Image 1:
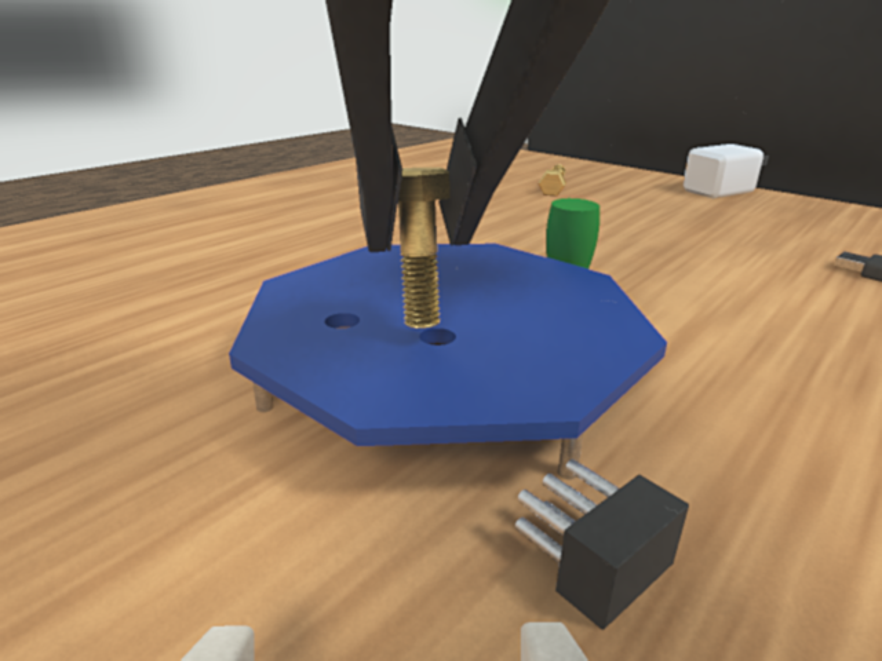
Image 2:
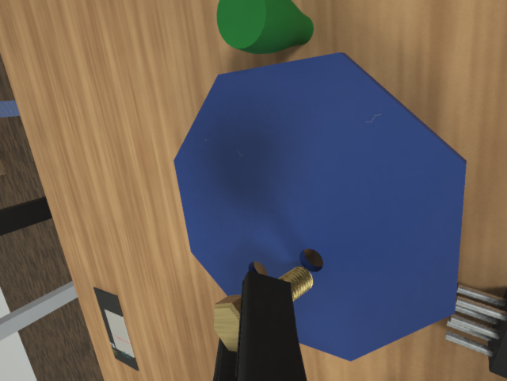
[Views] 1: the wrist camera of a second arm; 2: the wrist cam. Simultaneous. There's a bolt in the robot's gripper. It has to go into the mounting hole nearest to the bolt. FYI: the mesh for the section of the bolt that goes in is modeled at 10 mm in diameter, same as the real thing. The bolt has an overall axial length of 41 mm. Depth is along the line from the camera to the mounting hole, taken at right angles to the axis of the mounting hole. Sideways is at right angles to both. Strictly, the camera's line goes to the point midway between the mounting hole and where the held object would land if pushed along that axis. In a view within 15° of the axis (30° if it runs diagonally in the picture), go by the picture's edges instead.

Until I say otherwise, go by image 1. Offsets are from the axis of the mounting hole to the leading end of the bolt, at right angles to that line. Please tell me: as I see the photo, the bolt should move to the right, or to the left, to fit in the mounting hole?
To the right
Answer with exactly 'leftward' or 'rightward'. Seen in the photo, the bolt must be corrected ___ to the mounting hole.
rightward
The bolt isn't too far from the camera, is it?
No, it isn't.
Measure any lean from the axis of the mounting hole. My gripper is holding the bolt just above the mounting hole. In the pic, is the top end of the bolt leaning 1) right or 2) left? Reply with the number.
2
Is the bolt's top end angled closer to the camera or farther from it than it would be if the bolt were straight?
It's angled farther from the camera.
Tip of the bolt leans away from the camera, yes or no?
No
